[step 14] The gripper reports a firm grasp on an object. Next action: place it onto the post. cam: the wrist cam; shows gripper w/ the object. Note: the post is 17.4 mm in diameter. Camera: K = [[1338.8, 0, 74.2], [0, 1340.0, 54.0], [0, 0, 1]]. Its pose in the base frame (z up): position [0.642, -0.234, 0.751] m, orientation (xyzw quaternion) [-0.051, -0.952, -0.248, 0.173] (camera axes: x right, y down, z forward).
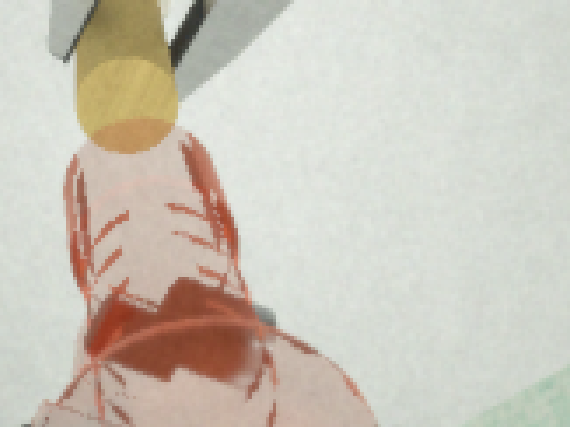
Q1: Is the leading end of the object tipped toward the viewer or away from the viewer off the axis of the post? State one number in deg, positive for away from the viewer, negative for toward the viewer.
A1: -1
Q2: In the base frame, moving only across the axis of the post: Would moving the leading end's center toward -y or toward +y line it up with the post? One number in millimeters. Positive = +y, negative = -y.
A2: -1
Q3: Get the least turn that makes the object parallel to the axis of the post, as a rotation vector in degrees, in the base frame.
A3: [1, 3, 0]
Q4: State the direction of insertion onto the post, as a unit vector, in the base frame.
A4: [-0.35, 0.18, -0.92]
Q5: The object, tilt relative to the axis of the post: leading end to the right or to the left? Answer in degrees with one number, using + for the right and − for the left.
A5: -3
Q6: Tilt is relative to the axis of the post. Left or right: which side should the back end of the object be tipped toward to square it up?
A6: Left
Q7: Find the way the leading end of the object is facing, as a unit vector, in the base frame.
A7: [-0.30, 0.16, -0.94]
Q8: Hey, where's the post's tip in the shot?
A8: (127, 106)
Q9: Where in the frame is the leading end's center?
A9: (140, 188)
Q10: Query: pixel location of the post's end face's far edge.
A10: (132, 153)
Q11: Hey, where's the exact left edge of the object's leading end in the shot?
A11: (63, 197)
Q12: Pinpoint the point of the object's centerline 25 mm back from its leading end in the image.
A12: (159, 272)
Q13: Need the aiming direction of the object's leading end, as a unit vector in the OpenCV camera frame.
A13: [-0.05, -0.34, 0.94]
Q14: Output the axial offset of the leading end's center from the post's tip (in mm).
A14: 30 mm
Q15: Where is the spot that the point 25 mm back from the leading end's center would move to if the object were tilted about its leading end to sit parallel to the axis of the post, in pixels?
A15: (149, 268)
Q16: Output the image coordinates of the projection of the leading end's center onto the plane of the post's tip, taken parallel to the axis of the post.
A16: (132, 114)
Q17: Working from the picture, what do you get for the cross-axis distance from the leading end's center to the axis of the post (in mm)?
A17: 2 mm
